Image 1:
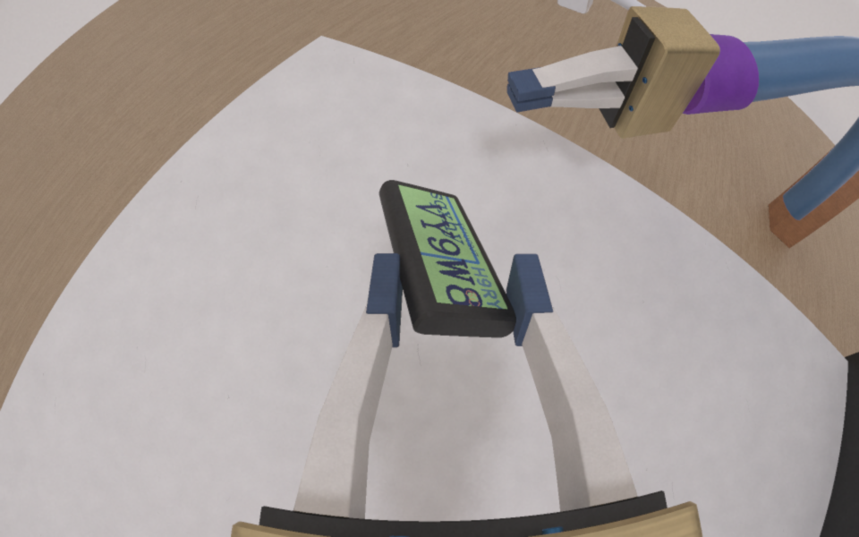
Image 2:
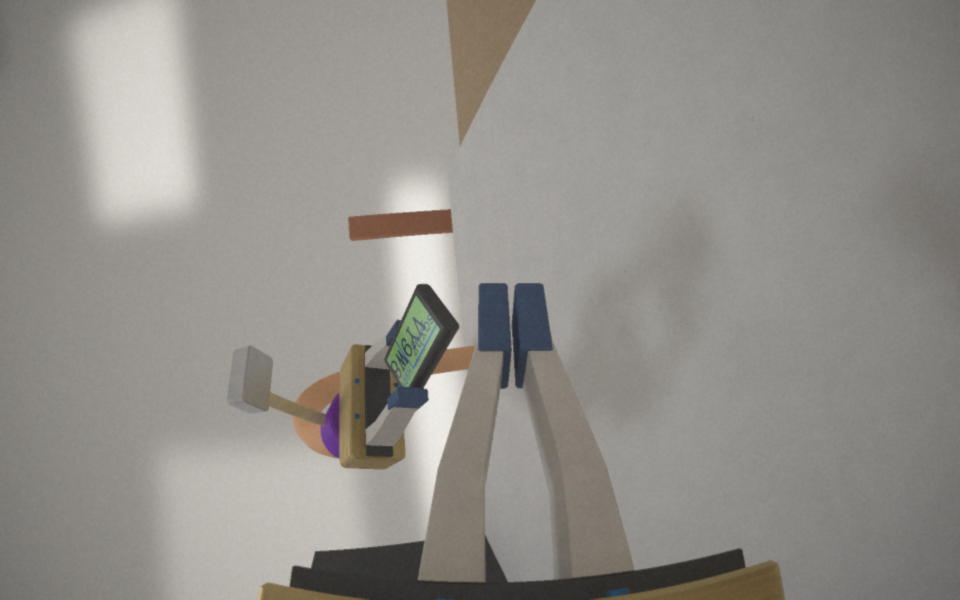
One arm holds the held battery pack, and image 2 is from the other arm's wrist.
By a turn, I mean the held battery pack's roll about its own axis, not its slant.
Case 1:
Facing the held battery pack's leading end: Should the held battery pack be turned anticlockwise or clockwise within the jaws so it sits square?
Clockwise
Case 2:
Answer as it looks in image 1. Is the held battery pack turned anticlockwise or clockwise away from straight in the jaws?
Clockwise
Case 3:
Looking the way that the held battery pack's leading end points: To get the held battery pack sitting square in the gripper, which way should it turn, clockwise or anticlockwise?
Anticlockwise
